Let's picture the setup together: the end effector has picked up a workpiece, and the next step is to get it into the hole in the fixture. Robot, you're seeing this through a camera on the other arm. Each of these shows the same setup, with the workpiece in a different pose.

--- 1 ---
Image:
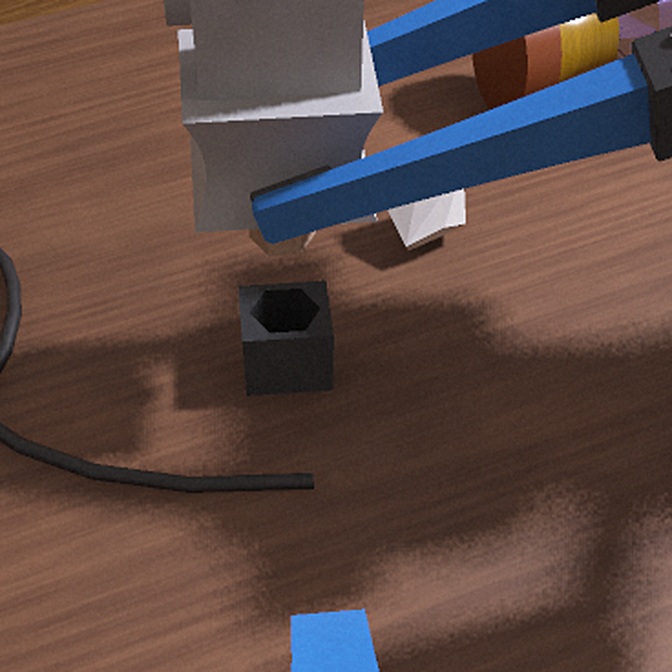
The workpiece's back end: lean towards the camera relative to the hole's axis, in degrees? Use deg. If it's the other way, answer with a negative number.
0.0
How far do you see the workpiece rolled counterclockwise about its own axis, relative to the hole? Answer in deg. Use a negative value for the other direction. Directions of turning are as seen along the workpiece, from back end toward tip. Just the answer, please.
0.0
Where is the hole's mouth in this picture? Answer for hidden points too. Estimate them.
[285, 310]

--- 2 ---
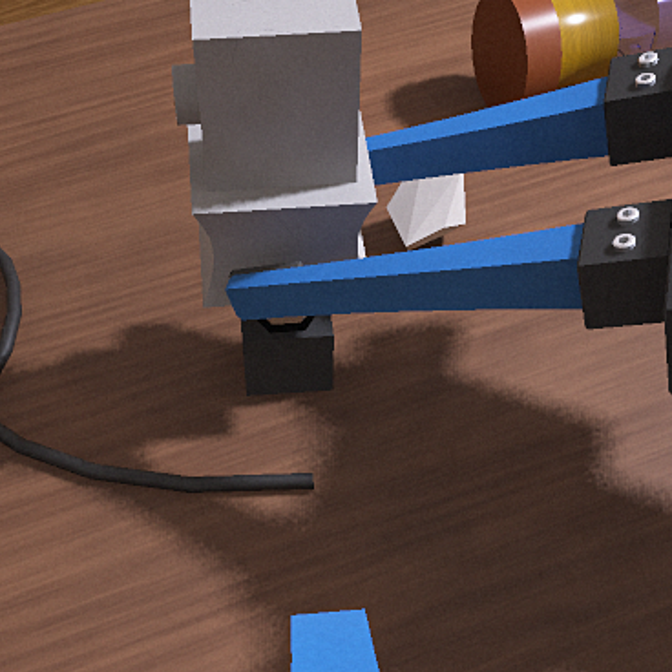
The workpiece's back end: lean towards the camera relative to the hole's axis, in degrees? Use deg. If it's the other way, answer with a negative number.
-0.1
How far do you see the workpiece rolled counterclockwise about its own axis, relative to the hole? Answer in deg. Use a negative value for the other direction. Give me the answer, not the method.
0.0
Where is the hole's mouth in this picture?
[285, 310]
